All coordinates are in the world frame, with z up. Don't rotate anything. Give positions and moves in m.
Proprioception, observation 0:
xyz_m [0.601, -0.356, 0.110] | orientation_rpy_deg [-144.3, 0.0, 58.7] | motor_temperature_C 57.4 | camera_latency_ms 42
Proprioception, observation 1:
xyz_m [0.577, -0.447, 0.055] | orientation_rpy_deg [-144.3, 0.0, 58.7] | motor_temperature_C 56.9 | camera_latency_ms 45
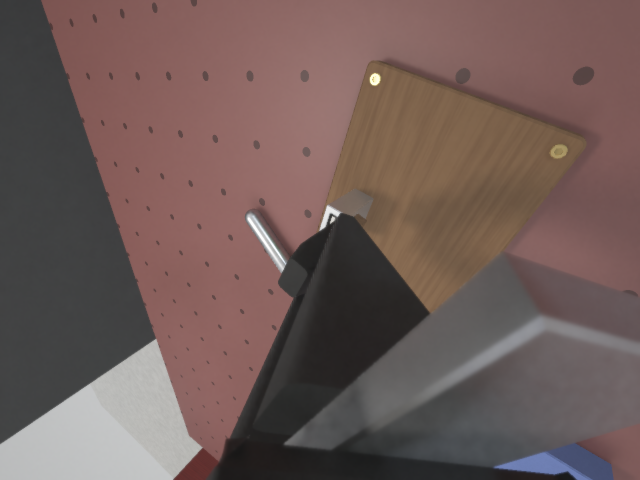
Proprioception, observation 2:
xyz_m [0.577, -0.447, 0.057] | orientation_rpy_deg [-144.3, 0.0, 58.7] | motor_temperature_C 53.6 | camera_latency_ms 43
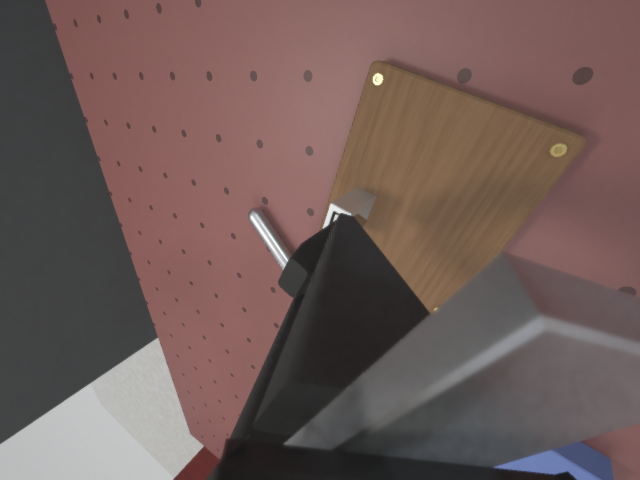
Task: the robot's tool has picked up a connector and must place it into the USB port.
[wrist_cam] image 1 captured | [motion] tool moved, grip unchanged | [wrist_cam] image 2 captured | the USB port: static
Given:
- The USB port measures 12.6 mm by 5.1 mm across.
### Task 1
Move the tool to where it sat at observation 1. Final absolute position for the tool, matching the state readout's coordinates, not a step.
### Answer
[0.577, -0.447, 0.055]
